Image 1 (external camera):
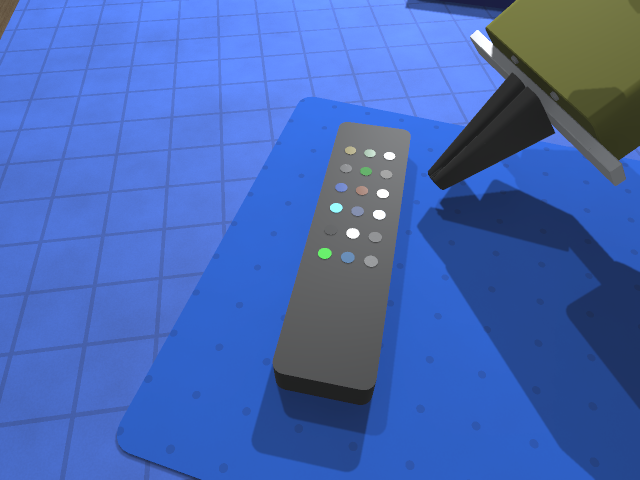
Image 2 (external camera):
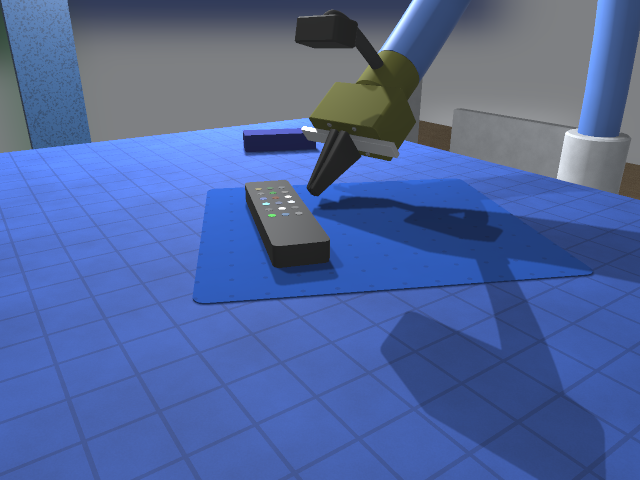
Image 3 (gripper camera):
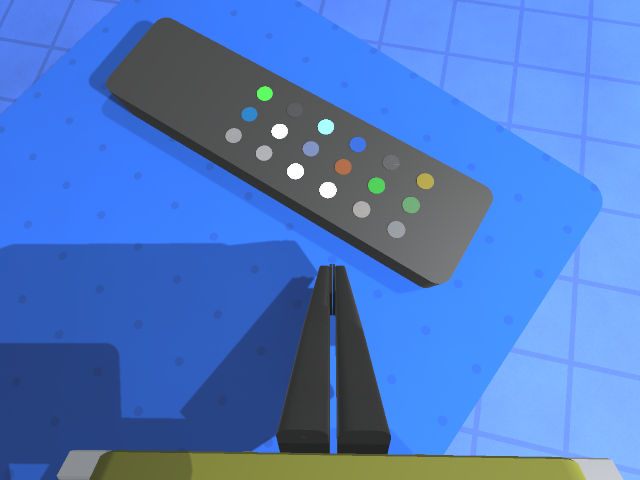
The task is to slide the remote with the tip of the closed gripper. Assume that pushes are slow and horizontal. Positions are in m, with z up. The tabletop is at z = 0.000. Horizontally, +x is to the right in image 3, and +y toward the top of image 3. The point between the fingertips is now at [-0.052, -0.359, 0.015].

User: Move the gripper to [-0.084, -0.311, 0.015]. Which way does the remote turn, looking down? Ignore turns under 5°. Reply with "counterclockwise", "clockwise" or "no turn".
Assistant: no turn

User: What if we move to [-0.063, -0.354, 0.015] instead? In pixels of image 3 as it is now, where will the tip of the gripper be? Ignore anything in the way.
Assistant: [306, 263]

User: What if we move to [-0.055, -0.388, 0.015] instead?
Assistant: [325, 351]

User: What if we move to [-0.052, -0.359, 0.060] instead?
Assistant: [332, 254]
